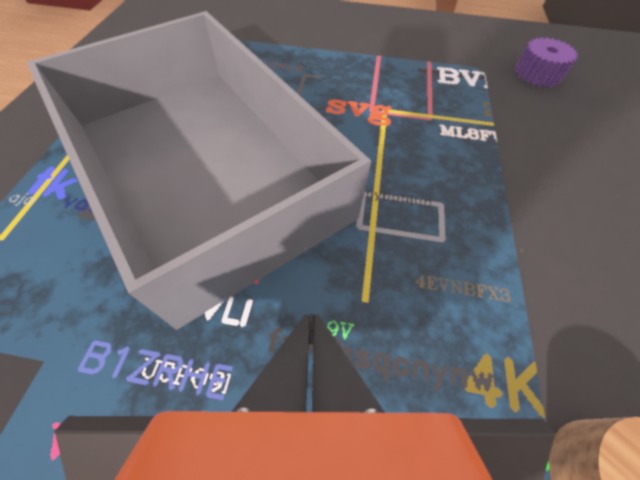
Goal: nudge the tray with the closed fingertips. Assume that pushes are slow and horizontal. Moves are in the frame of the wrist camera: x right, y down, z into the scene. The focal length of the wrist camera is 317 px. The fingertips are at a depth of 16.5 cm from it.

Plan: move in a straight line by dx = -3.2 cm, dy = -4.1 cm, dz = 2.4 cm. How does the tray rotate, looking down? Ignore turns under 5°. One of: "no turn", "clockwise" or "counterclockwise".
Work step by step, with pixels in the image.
The push goes from (311, 320) to (258, 242).
In the image, it goes mostly up.
The center of mass is at (198, 150). Projected to the push's height, it's at (203, 163).
The push's line passes through the center of mass.
Pushing up, through the center of mass, slides it with almost no turn.
Answer: no turn
